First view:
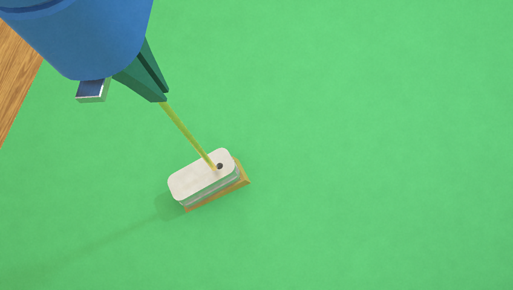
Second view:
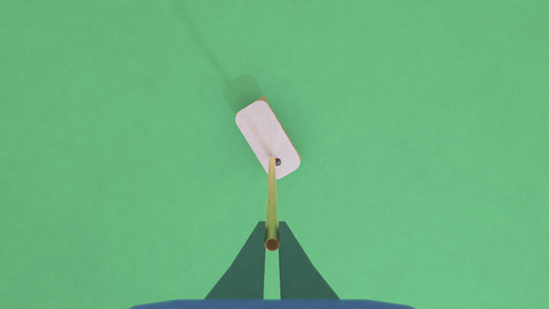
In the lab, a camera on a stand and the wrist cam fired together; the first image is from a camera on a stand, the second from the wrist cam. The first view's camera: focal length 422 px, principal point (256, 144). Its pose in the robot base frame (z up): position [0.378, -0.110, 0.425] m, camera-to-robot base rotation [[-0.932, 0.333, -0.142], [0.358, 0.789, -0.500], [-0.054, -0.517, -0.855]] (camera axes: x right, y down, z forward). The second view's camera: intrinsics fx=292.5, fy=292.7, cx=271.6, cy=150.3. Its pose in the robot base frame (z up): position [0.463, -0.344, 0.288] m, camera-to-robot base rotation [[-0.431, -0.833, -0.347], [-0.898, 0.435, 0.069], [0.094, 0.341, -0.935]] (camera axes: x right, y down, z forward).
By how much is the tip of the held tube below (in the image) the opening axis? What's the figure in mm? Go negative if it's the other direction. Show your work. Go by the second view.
Tip at (272, 159), opening at (277, 162)
Gap along the axis ≈ 5.1 mm
Pushed straight in, it lands at (272, 158)
Its miss has a component of 3.8 px up in the image
Scale that way ≈ 1.06 px/mm
Offset = 3.8 / 1.06 = 3.6 mm
Answer: -3.6

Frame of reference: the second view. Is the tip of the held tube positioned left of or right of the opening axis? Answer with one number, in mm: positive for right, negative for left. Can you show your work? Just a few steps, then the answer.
Tip at (272, 159), opening at (277, 162)
Gap along the axis ≈ 5.1 mm
Pushed straight in, it lands at (272, 158)
Its miss has a component of 5.3 px left
Scale that way ≈ 1.09 px/mm
Offset = 5.3 / 1.09 = 4.9 mm
Answer: -4.9
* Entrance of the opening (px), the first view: (219, 166)
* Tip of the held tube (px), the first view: (214, 168)
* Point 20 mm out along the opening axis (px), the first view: (213, 158)
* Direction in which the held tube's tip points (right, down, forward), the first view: [0.22, 0.44, 0.87]
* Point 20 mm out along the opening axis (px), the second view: (277, 167)
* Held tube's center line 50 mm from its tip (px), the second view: (272, 174)
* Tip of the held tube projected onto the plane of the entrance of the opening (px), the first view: (215, 170)

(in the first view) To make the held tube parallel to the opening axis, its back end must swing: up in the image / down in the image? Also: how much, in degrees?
0 deg
